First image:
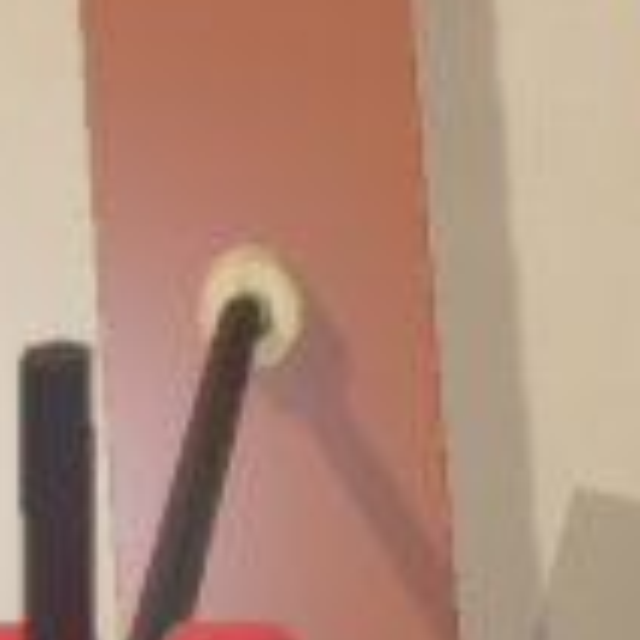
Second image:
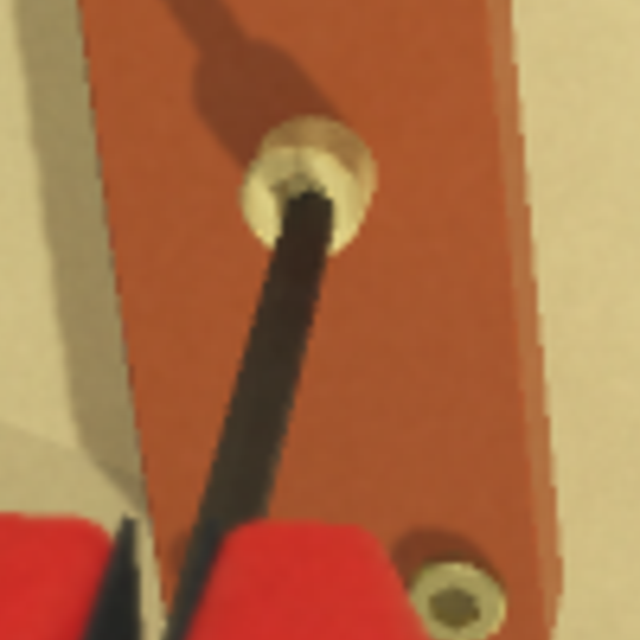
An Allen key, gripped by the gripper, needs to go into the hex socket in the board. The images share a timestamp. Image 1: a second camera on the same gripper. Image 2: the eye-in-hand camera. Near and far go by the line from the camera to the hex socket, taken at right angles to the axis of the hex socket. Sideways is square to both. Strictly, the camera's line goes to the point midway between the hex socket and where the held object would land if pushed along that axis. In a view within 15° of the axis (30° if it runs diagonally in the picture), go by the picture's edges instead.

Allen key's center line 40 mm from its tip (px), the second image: (237, 496)
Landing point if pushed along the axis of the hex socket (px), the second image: (312, 210)
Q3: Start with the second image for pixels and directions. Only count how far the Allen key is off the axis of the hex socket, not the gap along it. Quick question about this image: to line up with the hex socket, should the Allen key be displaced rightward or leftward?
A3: It should be displaced leftward.
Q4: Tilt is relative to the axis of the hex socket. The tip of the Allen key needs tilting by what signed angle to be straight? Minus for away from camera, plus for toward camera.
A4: +7°
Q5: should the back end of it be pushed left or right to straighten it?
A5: left
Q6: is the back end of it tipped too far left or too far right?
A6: right
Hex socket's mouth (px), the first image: (251, 316)
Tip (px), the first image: (241, 313)
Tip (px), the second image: (311, 213)
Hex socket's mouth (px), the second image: (300, 205)
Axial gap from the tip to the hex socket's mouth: 0 mm
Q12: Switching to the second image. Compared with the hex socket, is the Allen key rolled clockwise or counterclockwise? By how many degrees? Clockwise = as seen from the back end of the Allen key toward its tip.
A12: Unclear from this view: somewhere between 16 degrees clockwise and 15 degrees counterclockwise. I'd look again from closer, or from another side.
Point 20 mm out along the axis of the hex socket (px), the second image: (231, 355)
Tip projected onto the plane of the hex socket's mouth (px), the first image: (241, 312)
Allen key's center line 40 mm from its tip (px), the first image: (174, 575)
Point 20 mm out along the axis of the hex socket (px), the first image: (253, 404)
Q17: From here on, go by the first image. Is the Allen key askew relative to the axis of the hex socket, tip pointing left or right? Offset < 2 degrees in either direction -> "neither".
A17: Right
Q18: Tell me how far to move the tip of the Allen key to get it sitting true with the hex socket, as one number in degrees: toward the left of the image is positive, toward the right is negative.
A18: 6°
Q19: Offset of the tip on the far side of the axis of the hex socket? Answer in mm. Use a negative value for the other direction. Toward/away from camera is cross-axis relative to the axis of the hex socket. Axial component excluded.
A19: 0
